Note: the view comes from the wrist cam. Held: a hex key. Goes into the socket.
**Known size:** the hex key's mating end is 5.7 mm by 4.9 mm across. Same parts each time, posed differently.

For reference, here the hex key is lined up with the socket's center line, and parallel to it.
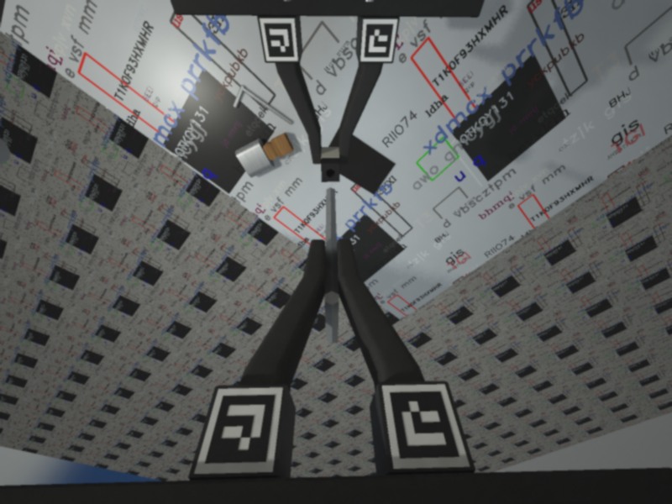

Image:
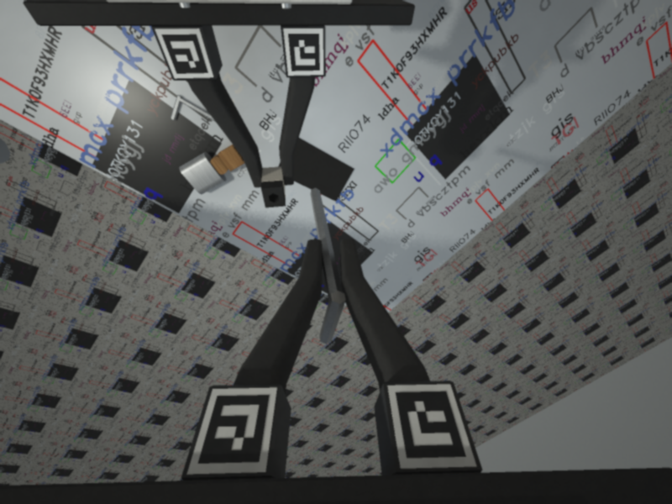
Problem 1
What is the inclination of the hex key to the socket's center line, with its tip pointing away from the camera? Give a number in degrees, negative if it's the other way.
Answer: 0

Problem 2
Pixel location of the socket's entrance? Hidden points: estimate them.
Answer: (273, 198)

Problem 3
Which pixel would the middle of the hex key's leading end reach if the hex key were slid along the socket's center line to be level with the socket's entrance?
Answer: (314, 191)

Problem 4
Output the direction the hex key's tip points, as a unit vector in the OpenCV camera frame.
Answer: [-0.16, -0.69, 0.70]

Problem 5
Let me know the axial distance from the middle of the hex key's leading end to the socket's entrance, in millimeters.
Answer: 0.6 mm

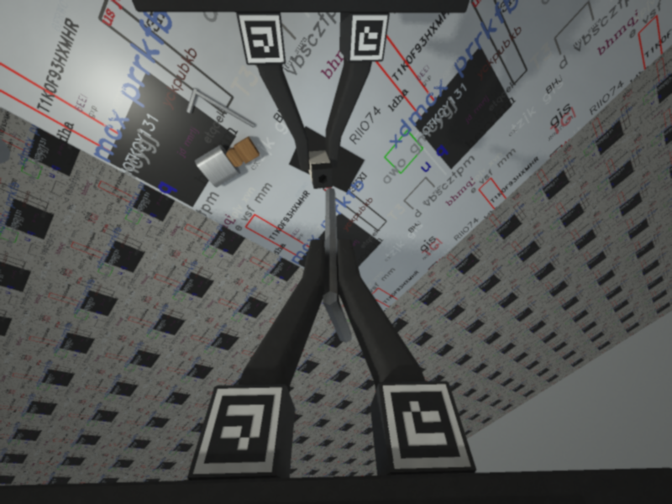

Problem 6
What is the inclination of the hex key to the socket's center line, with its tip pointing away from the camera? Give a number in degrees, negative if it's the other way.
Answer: +3

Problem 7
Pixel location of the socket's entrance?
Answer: (323, 179)

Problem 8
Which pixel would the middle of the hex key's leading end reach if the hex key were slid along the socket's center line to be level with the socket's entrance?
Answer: (326, 180)

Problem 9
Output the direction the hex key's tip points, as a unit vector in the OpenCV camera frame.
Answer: [-0.02, -0.70, 0.71]

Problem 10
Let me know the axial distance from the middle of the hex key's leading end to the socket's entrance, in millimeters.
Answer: 12.3 mm

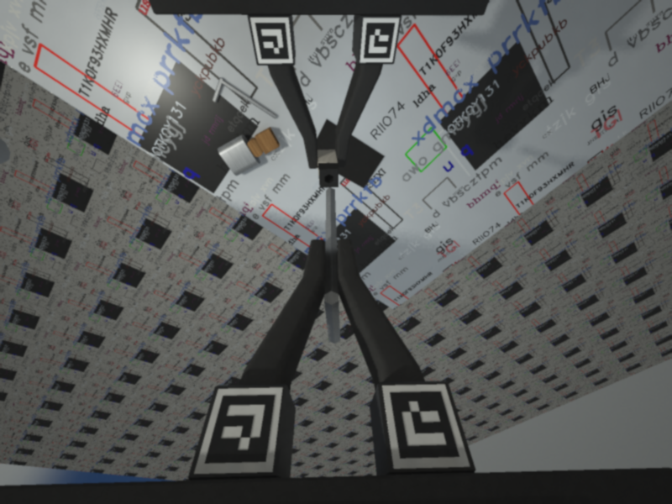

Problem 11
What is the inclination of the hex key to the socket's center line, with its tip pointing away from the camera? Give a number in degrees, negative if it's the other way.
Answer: +3

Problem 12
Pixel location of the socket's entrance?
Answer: (329, 178)

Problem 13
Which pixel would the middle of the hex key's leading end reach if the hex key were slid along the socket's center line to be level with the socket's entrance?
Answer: (328, 178)

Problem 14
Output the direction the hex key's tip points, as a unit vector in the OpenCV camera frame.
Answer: [-0.02, -0.70, 0.71]

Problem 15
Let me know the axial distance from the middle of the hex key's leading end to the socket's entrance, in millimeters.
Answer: 13.3 mm
